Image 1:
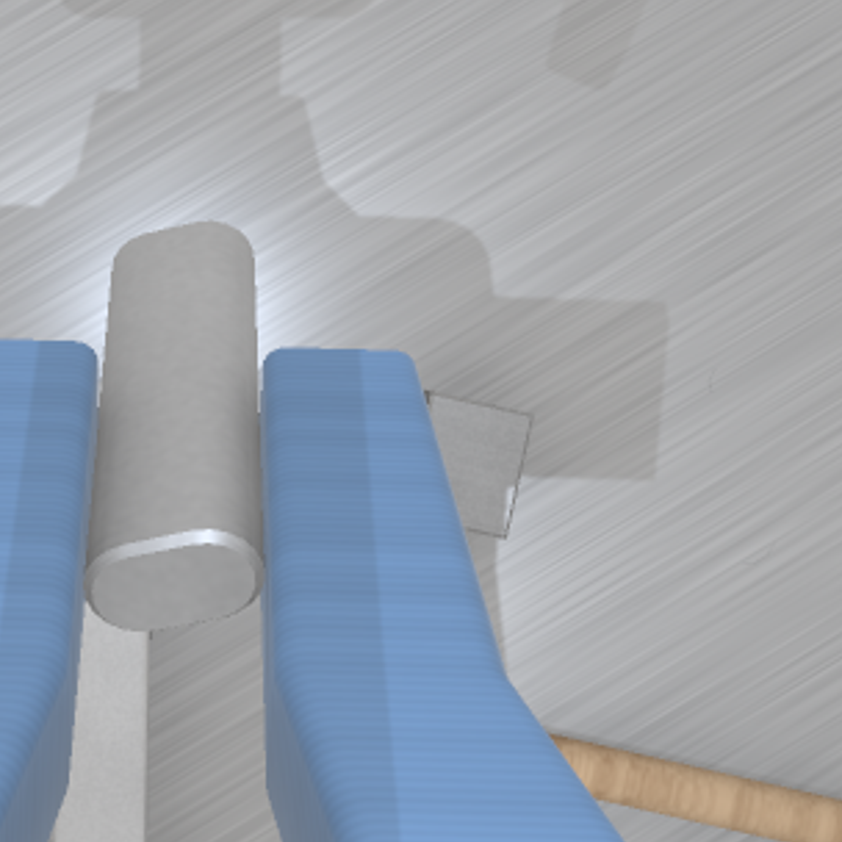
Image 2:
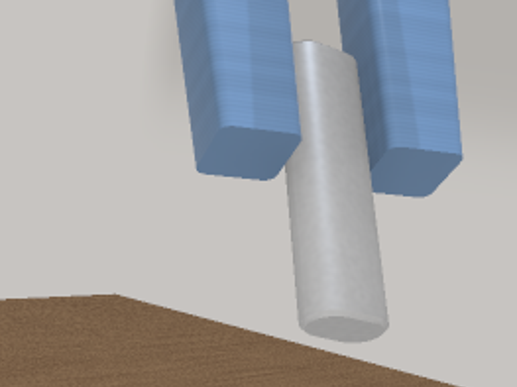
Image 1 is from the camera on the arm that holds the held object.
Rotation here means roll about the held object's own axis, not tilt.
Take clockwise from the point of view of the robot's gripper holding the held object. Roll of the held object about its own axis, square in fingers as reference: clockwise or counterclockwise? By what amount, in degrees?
Counterclockwise, 16.7°

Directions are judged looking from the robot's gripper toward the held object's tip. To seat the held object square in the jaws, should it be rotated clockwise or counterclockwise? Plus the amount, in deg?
Clockwise, 16.7°

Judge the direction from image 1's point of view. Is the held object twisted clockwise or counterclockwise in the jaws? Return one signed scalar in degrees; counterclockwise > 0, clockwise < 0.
16.7

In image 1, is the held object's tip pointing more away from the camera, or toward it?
Away
